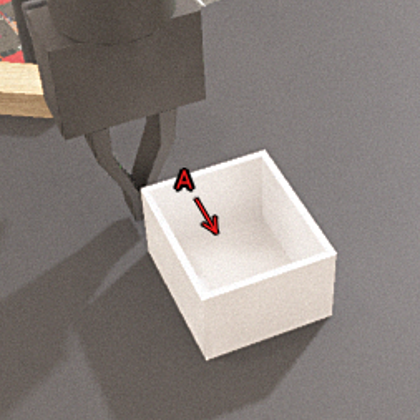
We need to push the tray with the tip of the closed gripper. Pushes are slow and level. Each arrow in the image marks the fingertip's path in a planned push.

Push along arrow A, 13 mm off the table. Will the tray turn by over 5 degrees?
No.
